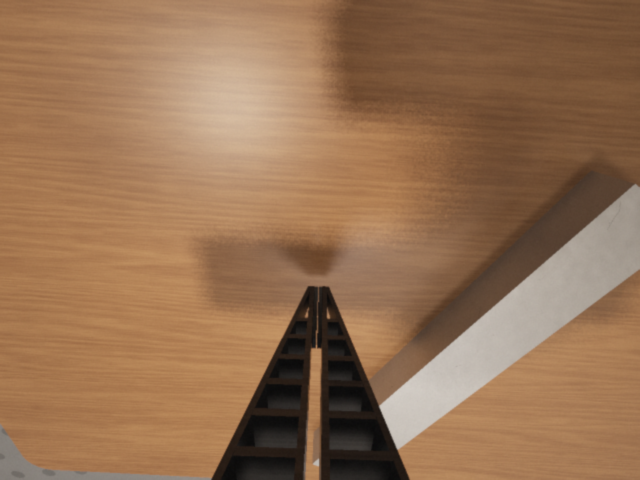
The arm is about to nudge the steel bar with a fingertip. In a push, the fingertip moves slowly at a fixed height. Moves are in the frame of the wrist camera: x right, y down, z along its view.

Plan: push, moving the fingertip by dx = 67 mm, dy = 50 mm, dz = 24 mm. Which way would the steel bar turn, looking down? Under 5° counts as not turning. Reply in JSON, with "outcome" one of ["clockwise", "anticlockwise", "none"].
{"outcome": "anticlockwise"}

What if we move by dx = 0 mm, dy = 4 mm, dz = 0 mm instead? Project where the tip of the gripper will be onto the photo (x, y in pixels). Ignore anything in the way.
[318, 300]

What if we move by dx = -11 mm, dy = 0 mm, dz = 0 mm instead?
[291, 291]

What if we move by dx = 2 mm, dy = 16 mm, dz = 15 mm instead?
[322, 321]
